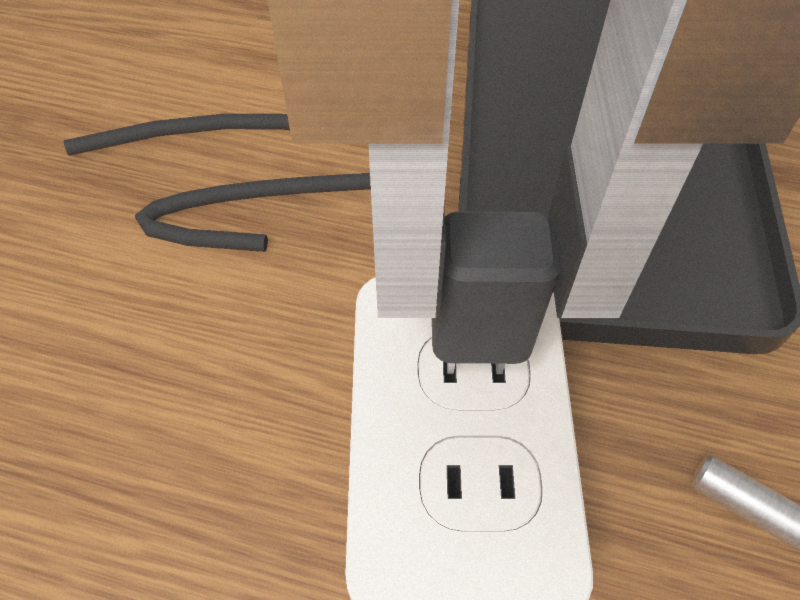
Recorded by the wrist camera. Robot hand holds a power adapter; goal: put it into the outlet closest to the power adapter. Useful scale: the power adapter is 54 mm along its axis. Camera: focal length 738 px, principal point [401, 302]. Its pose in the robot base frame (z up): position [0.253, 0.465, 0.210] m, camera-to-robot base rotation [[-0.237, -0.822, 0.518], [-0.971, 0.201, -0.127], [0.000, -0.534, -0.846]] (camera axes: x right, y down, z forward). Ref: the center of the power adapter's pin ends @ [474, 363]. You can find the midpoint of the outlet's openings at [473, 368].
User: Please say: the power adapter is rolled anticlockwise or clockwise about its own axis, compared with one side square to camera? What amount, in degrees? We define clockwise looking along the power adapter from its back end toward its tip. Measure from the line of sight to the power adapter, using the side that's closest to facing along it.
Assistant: Anticlockwise, 14°
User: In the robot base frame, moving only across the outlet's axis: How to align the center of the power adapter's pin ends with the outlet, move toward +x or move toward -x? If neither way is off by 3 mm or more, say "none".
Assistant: none
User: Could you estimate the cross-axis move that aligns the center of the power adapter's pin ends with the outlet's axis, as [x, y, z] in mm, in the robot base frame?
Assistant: [-1.2, 0.4, 0.0]
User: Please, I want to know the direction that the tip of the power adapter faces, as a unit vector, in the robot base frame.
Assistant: [0.00, 0.02, -1.00]
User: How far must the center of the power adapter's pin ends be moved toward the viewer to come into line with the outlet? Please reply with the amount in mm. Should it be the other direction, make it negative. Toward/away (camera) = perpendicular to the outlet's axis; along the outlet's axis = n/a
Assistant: +1.3
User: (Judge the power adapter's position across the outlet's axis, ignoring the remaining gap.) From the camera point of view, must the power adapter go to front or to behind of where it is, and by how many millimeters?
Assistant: To front, 1.3 mm
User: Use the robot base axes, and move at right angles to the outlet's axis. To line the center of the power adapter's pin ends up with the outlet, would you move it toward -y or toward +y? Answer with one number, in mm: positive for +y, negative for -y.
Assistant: +0.4
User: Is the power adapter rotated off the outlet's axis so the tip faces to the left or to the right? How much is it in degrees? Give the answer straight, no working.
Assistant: Left, 1°
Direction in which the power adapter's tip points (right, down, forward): [-0.02, 0.53, 0.85]
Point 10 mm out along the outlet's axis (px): [477, 350]
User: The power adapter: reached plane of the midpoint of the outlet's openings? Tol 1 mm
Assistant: Yes
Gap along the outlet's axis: 0.3 mm
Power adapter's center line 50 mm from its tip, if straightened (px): [494, 250]
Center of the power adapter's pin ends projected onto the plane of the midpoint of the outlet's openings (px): [474, 364]
